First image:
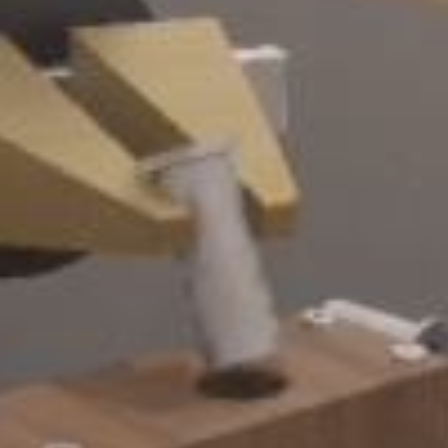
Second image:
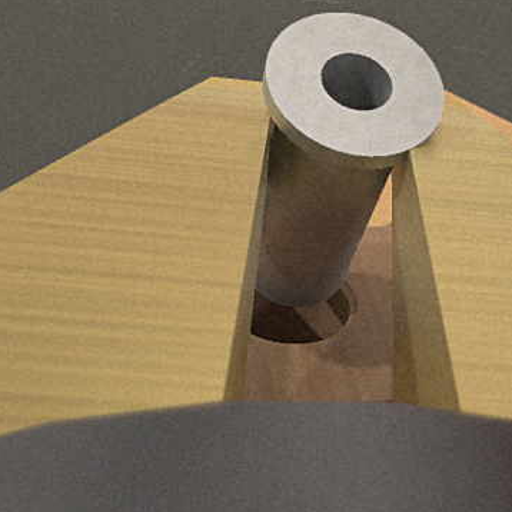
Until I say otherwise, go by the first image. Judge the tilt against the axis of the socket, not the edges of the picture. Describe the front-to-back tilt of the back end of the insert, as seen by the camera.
Leaning away from the camera
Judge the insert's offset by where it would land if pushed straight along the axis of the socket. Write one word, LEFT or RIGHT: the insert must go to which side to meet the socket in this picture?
LEFT
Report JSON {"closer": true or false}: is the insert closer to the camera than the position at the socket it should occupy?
{"closer": true}
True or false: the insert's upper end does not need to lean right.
false
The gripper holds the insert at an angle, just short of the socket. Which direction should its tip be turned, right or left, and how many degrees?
Left, 17 degrees
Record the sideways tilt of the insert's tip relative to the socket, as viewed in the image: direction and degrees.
Right, 17°
